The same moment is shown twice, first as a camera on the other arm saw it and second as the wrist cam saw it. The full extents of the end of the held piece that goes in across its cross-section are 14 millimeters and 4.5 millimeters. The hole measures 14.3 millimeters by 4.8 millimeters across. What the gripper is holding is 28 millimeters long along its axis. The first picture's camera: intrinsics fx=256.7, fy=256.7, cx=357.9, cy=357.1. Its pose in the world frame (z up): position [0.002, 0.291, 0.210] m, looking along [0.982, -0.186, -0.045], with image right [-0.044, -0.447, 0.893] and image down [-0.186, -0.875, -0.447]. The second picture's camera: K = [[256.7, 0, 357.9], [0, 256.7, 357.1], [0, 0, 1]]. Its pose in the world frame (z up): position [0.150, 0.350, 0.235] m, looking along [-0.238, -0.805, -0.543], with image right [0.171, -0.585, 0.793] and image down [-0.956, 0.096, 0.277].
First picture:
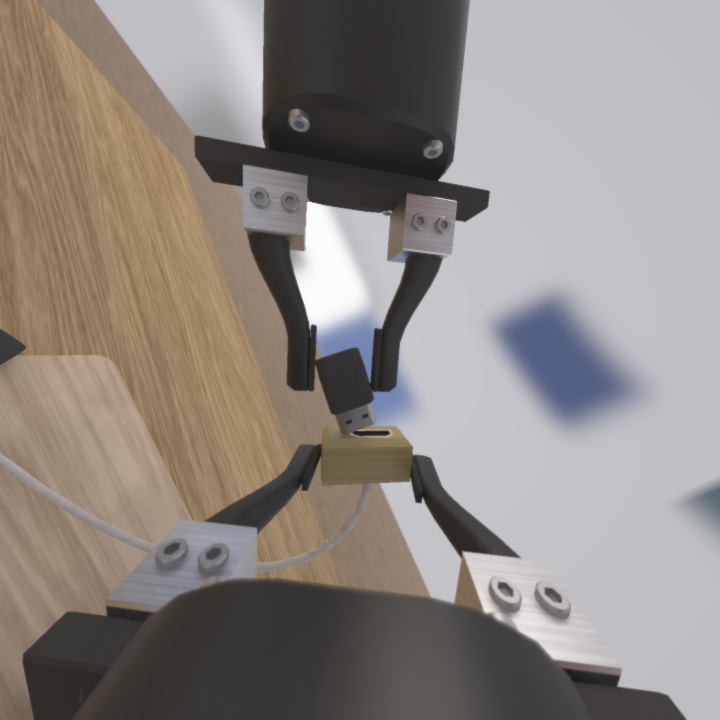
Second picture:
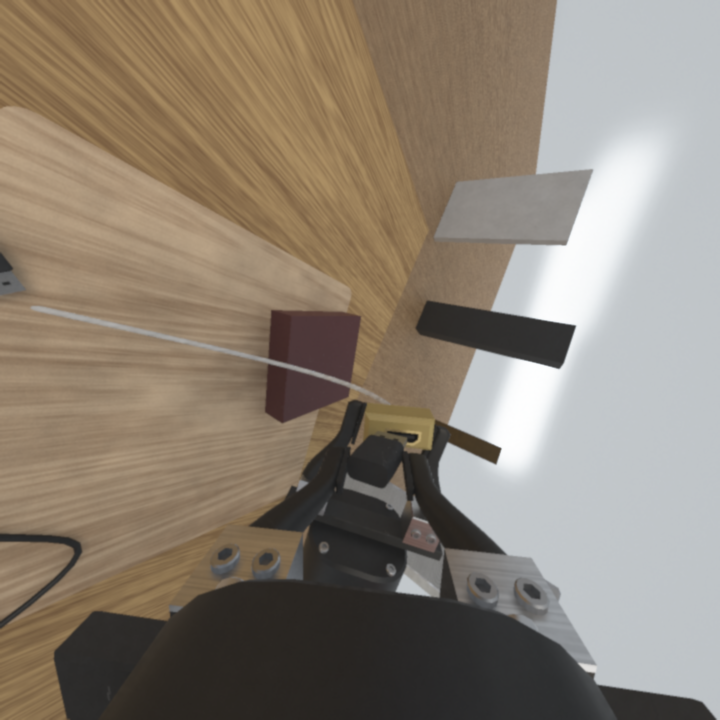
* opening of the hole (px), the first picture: (371, 433)
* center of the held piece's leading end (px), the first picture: (359, 427)
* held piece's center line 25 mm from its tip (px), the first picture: (339, 363)
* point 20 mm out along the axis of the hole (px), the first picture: (375, 380)
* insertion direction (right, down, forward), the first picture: [-0.06, 0.99, 0.13]
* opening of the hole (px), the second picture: (402, 437)
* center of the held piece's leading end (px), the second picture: (391, 438)
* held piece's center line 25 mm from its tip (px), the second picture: (370, 467)
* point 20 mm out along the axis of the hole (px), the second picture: (406, 461)
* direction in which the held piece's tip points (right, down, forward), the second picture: [0.43, -0.14, 0.89]
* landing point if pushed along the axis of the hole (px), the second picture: (391, 436)
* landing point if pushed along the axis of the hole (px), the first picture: (358, 433)
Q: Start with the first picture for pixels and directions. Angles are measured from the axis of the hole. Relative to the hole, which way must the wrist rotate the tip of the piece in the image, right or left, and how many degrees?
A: Left, 20 degrees
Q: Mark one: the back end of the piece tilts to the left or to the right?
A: left
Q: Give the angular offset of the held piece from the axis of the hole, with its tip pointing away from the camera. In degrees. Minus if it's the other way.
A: 5
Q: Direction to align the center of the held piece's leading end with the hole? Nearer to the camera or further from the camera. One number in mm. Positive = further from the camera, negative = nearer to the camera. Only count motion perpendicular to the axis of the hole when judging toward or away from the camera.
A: 1.0
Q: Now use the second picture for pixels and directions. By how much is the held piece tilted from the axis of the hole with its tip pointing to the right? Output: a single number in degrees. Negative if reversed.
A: 20
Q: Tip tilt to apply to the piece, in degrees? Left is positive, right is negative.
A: +20°
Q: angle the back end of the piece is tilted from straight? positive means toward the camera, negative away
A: +3°
